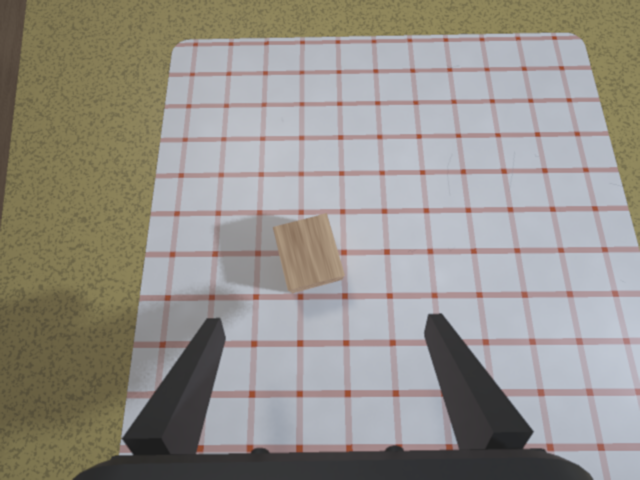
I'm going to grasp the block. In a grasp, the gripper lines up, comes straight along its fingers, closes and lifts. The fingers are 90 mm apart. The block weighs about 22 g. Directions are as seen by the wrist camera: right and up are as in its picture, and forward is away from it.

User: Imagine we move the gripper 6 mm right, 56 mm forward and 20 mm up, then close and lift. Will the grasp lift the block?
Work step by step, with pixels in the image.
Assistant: Open fingertips: [261, 270] and [404, 267]
Their height above the table: 14 mm
Way in: clear.
The fingers overlap it by 19 mm from their tips.
Width at the pads: 37 mm
Once gripped, the pads press on it about 10° from head-on.
Weight: about 22 g
Center of mass: [309, 254]
The pads can hold that.
Answer: Yes.
